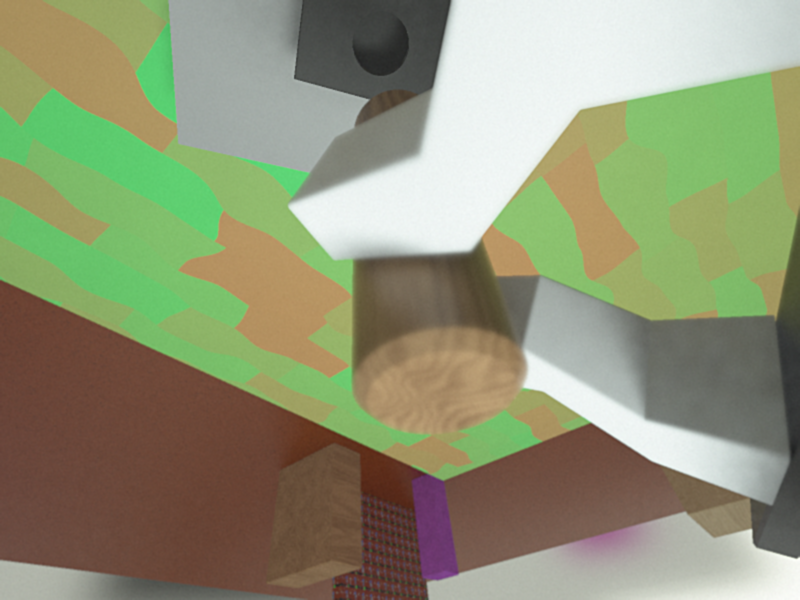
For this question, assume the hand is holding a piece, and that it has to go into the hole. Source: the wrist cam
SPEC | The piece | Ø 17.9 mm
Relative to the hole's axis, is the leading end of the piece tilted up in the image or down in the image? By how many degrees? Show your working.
Leading end at (396, 131)
50 mm back along its center line: (424, 296)
If it were straight, that would be at (428, 294)
The difference has a component of 2.2 px down in the image
At about 5.79 px/mm, that's 2.2 / 5.79 = 0.4 mm
Its tail end leans asin(0.4 / 50) = 0° that way
Answer: 0 degrees
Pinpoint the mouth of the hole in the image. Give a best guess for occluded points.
(380, 45)
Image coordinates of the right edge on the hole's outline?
(409, 44)
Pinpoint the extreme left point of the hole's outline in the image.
(352, 45)
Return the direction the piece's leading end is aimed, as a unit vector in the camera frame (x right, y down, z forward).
[-0.06, -0.70, 0.72]
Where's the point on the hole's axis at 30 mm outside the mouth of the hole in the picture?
(386, 70)
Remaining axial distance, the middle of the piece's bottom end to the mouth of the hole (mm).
Unclear from nearly end-on: about 64 to 81 mm. A look from the side would settle it.
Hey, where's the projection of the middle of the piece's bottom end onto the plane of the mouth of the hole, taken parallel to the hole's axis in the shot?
(378, 43)
